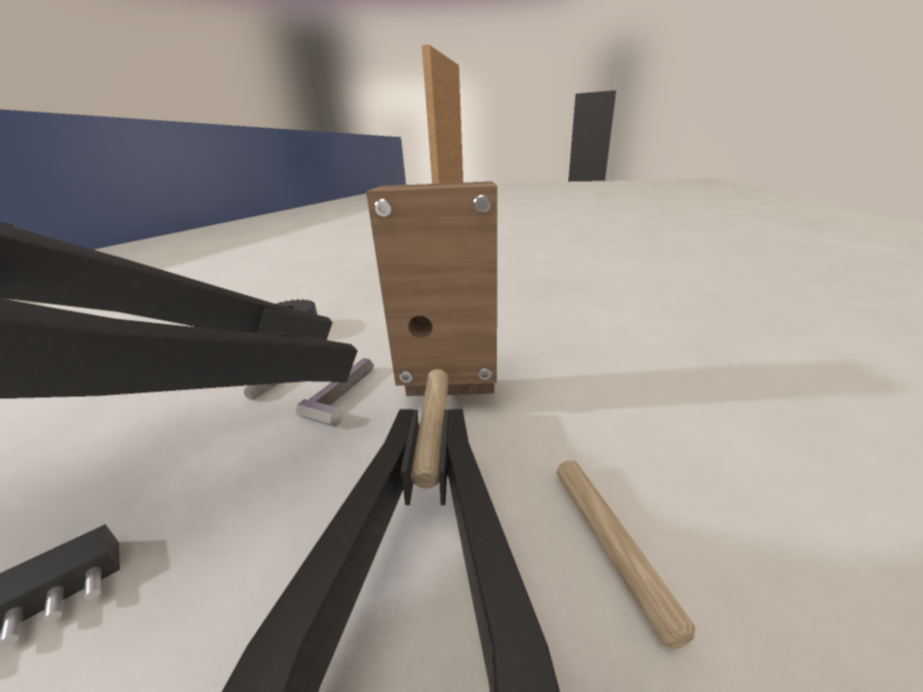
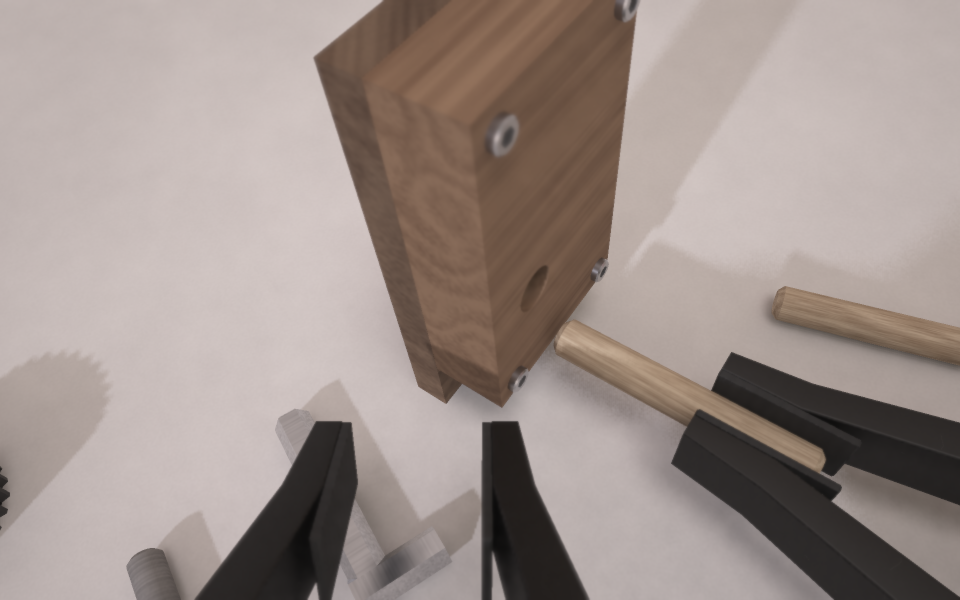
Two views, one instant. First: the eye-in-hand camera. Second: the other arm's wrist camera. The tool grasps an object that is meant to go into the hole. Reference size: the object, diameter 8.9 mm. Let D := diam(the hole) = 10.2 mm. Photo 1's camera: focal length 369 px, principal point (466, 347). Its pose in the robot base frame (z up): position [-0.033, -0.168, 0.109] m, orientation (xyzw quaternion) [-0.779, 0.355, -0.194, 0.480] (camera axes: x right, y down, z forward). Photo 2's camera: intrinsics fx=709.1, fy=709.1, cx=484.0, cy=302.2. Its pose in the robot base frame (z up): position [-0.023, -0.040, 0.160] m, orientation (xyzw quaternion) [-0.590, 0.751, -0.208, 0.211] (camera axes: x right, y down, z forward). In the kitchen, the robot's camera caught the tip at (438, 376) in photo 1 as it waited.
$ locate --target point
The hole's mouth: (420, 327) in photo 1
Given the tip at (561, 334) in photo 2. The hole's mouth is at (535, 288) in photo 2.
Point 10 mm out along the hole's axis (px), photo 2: (579, 312)
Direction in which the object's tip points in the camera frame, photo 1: [0.00, -0.46, 0.89]
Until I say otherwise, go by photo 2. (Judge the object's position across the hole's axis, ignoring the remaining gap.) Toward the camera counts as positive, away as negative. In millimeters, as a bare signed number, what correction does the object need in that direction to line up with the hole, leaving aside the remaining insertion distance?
22.7
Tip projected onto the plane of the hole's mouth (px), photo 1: (438, 373)
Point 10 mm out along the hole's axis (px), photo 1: (417, 337)
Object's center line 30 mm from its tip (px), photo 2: (684, 401)
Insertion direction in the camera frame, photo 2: [-0.81, -0.44, 0.37]
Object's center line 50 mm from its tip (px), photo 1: (427, 461)
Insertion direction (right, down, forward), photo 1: [0.00, -0.46, 0.89]
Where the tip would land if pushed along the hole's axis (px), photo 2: (550, 328)
